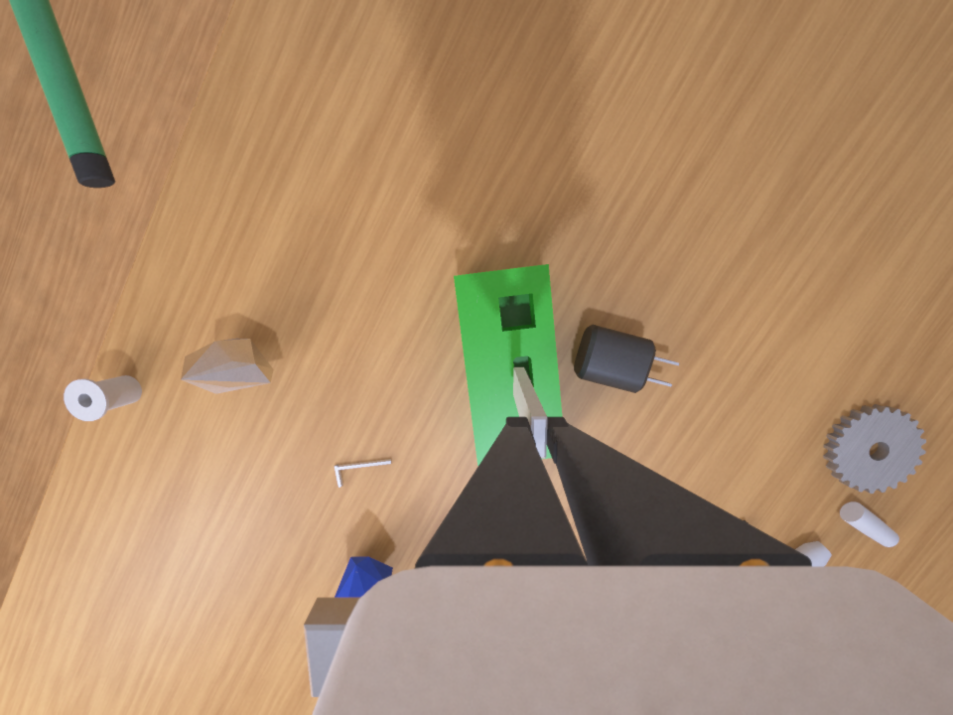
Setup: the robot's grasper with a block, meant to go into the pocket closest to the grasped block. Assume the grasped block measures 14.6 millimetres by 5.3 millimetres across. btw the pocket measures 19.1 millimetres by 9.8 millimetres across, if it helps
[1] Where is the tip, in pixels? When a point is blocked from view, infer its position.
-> [518, 381]
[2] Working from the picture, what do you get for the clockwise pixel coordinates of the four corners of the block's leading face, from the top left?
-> [514, 368], [522, 368], [522, 393], [514, 393]
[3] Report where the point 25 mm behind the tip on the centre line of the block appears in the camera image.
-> [523, 394]
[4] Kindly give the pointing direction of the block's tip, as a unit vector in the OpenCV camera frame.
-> [0.00, -0.22, 0.98]
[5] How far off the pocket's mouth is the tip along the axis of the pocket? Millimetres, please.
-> Can't tell exactly when looking along the axis: about 0 to 22 mm. A side view would settle it.
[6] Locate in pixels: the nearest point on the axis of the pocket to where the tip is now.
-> [525, 379]
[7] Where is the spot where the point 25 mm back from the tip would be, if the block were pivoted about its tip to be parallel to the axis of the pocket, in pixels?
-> [521, 392]
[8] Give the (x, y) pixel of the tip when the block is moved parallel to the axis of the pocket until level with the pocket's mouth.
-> [517, 375]
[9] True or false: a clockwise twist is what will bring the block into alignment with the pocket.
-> False
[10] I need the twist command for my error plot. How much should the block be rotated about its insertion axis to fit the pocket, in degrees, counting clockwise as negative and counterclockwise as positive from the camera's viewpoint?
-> 7°
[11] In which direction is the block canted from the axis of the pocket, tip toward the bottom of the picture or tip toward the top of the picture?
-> up
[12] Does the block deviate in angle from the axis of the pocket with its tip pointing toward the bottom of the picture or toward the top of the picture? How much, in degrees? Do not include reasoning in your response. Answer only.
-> 3° up
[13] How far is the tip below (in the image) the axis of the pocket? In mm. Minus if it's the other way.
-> 1.1
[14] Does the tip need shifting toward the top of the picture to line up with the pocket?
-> yes
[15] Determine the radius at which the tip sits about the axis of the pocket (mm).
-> 3.7
